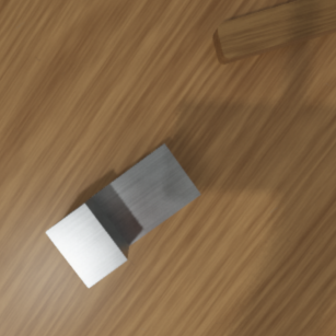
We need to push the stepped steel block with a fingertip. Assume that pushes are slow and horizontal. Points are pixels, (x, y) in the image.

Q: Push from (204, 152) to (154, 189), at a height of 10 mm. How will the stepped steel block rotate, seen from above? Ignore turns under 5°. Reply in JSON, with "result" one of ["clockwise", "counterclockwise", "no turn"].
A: {"result": "no turn"}
